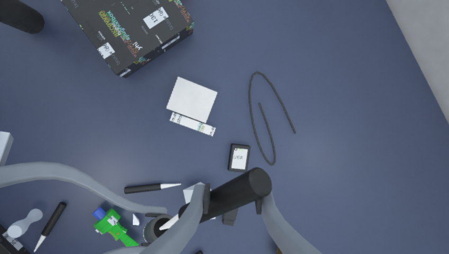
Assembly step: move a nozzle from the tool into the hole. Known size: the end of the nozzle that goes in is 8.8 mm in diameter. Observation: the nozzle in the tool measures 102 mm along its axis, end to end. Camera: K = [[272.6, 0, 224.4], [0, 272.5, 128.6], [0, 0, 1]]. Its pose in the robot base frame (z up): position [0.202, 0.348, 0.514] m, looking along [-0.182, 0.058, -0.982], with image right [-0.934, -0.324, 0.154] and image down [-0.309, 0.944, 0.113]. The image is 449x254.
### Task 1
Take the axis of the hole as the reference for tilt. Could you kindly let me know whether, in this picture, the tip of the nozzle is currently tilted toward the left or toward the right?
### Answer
The tip is tilted toward the left.
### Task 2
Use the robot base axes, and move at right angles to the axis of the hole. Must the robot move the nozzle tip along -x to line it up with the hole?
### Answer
Yes
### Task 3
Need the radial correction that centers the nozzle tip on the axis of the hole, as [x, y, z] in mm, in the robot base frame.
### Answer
[-2.4, -0.7, -0.4]
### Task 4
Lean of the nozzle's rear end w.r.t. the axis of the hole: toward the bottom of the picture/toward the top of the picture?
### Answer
Up
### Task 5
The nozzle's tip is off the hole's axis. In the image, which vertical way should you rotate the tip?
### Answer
Up
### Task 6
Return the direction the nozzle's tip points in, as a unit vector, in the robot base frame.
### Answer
[0.28, 0.65, -0.71]
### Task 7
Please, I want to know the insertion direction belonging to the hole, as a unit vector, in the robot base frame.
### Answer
[0.00, 0.49, -0.87]
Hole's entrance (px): (164, 228)
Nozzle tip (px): (160, 228)
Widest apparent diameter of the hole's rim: 22 px
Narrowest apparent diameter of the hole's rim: 20 px
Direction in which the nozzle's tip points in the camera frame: [-0.58, 0.45, 0.68]
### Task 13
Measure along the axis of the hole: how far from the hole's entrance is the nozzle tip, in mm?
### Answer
Can't tell exactly from nearly end-on: roughly 0 to 6 mm. A side view would help.
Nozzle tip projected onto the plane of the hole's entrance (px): (160, 228)
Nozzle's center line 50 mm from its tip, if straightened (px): (168, 224)
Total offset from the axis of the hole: 2.5 mm
